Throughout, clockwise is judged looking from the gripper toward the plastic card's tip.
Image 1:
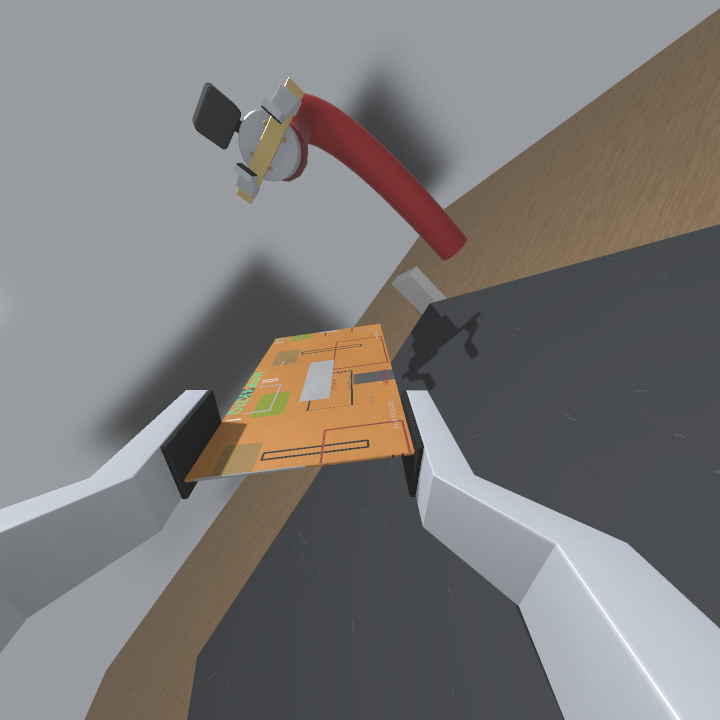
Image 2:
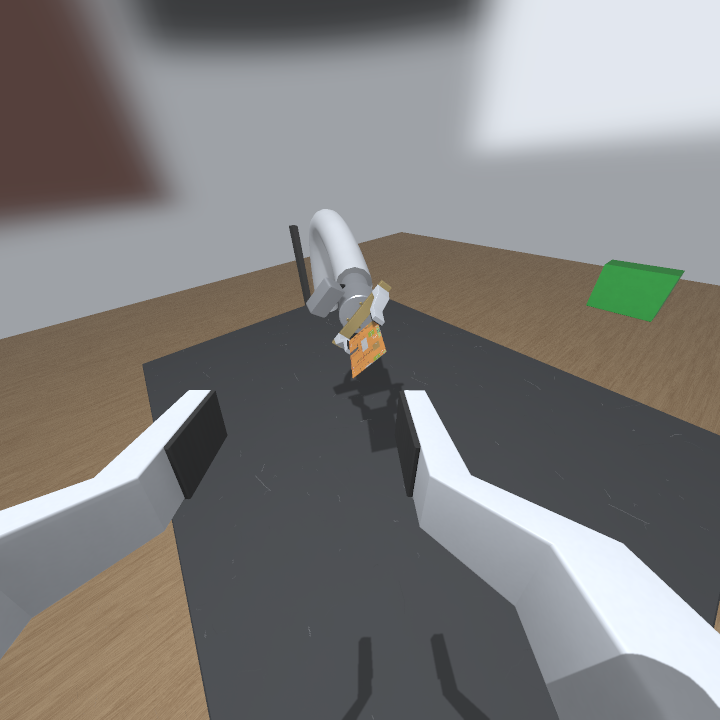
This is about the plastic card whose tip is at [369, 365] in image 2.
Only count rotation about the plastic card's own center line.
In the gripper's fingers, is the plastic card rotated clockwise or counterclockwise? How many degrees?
counterclockwise, 9°
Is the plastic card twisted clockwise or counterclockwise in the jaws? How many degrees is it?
counterclockwise, 9°
